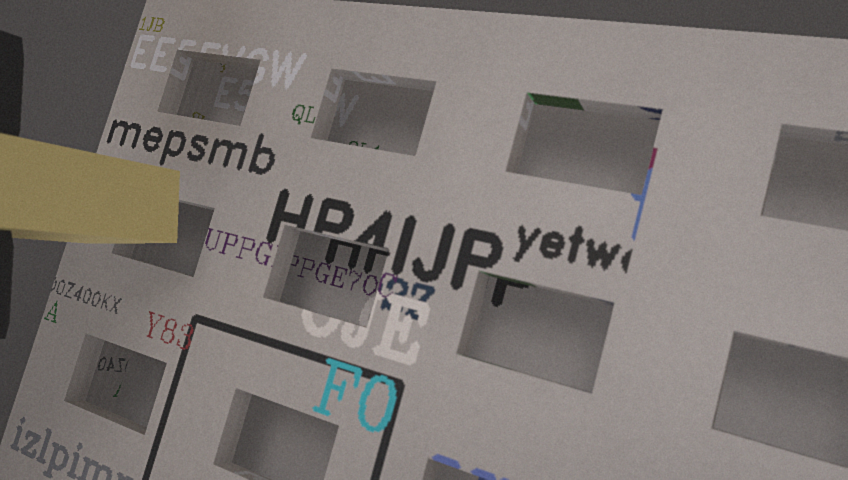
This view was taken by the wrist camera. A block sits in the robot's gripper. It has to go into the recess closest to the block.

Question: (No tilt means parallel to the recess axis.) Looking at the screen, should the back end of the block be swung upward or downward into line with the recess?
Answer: upward
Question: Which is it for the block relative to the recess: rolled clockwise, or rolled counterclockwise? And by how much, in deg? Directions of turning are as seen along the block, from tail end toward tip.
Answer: Counterclockwise, 12°
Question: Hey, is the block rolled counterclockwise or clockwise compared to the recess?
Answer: Counterclockwise
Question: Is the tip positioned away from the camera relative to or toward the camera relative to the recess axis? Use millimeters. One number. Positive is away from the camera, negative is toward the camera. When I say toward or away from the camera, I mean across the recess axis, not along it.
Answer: -3.7
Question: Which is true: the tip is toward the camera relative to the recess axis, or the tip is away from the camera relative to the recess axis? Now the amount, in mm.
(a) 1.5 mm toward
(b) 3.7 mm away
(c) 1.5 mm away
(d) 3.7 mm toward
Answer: d
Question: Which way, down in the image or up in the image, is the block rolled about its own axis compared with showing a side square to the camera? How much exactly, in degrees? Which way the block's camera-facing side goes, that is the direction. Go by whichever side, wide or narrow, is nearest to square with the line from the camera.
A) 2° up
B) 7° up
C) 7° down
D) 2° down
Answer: B
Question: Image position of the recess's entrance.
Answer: x=161, y=231
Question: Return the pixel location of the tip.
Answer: x=135, y=208
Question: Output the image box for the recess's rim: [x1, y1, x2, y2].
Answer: [111, 188, 214, 277]
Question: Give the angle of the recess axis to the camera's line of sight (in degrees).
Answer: 44°
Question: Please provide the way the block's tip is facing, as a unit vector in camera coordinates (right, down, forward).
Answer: [0.42, 0.07, 0.91]
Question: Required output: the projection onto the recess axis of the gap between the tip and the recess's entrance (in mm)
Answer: 10.6 mm
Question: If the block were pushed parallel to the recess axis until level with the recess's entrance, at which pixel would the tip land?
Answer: x=182, y=224
